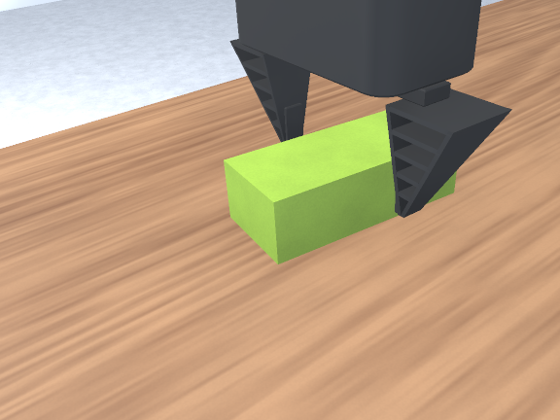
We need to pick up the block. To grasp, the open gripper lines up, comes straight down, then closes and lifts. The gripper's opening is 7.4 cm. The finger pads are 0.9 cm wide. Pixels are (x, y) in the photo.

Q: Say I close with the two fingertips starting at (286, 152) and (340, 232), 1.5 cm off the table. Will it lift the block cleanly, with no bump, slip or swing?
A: Yes.
